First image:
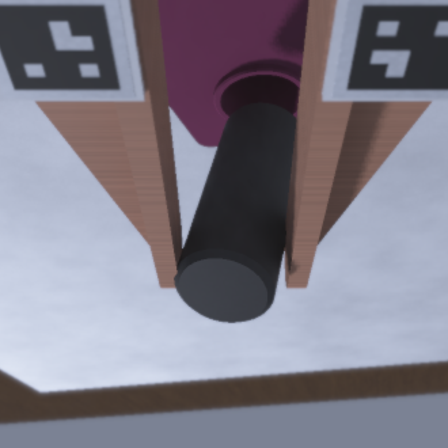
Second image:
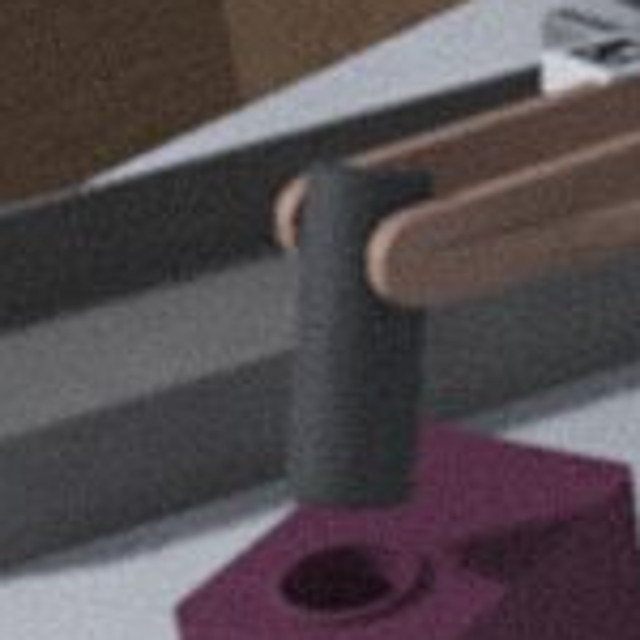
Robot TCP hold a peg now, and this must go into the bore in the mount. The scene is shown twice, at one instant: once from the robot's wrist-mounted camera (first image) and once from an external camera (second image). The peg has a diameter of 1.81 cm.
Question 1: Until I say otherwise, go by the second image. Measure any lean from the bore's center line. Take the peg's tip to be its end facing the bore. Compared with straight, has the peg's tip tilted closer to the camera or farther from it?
Closer to the camera.
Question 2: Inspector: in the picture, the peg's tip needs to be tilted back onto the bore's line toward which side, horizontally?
Right
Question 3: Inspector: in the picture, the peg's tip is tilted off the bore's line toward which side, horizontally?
Left
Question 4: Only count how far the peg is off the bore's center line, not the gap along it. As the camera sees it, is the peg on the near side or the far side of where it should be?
the far side
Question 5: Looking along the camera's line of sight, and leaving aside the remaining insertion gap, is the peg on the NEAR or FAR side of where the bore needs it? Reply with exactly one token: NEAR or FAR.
FAR
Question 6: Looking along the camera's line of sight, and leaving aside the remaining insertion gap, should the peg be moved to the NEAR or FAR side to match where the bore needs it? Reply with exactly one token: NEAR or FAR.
NEAR
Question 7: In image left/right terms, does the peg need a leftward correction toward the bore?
Yes
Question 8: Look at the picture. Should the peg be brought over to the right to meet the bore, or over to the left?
left
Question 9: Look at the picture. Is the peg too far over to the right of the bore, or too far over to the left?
right
